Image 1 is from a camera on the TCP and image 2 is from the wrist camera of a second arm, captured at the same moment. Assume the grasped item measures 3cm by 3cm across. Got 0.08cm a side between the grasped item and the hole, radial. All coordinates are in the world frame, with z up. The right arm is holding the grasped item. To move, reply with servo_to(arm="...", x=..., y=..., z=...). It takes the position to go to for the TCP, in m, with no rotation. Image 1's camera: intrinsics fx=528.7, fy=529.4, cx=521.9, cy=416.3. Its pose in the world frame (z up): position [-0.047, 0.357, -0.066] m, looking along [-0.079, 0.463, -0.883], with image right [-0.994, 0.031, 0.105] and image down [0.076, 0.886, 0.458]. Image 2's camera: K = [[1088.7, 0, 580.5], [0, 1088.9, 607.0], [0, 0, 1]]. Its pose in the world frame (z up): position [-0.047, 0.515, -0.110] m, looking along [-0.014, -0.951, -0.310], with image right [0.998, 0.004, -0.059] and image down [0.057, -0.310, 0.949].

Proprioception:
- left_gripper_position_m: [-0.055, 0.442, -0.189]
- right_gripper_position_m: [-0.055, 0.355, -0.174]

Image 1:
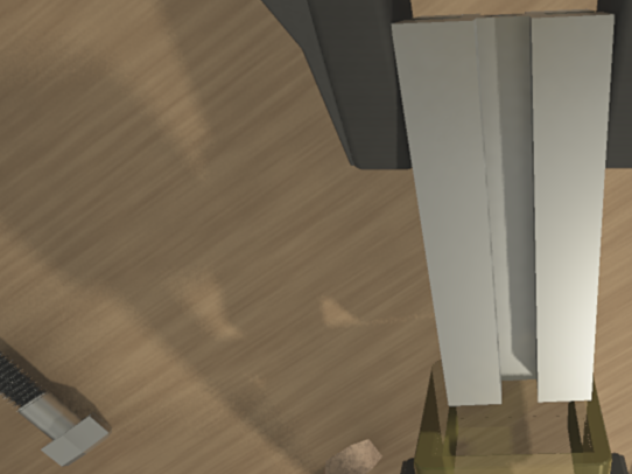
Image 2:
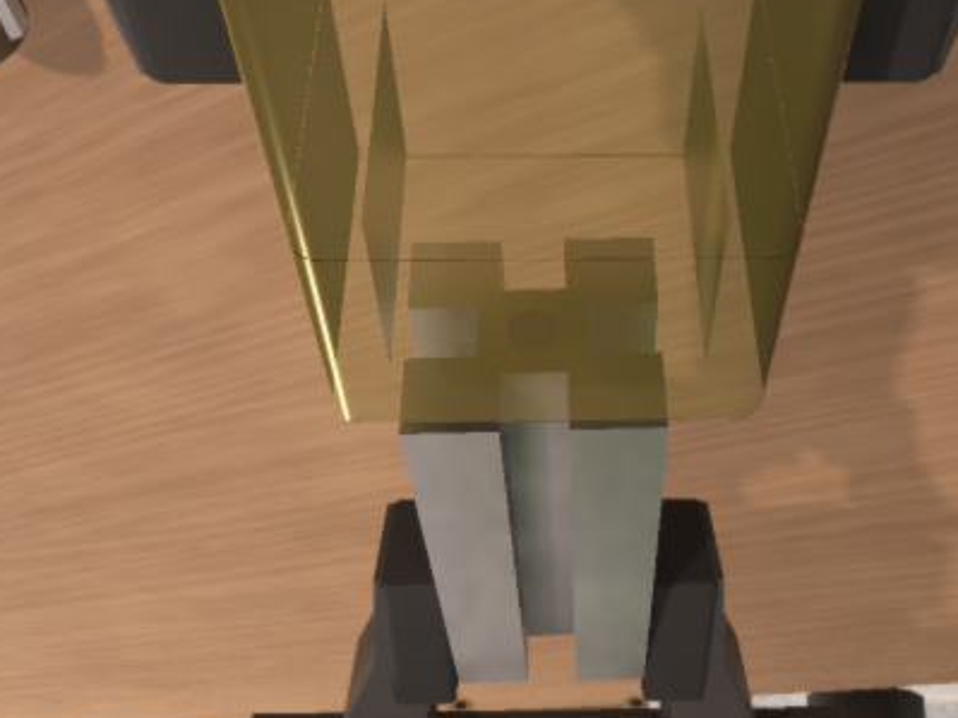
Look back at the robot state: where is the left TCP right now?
[-0.055, 0.442, -0.189]
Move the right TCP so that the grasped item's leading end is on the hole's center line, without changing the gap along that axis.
servo_to(arm="right", x=-0.053, y=0.355, z=-0.173)
